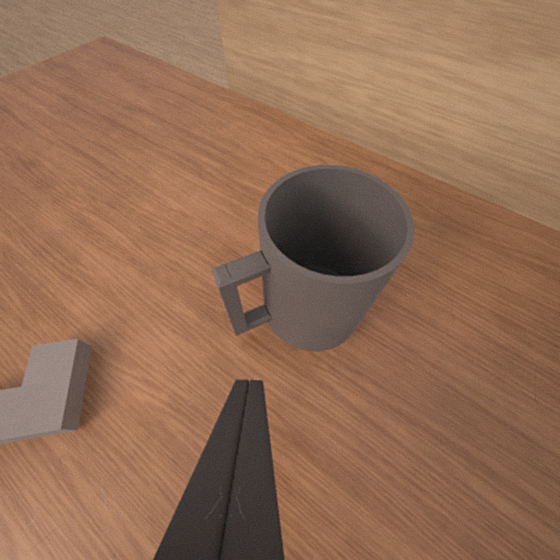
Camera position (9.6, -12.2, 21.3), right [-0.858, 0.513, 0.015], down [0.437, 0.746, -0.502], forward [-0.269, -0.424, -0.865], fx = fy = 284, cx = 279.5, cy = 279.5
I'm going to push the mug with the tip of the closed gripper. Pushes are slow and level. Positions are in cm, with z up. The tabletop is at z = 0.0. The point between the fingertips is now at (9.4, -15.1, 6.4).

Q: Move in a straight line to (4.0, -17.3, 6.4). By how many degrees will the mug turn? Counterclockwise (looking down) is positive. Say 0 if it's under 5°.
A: 9

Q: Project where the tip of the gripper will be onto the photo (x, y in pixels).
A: (314, 300)

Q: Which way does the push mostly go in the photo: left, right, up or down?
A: up

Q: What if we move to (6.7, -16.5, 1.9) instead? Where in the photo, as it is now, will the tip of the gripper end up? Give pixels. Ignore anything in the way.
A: (280, 356)

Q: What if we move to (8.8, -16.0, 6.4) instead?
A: (251, 363)

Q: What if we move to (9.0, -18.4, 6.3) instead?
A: (228, 326)

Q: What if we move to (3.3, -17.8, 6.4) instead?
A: (319, 288)
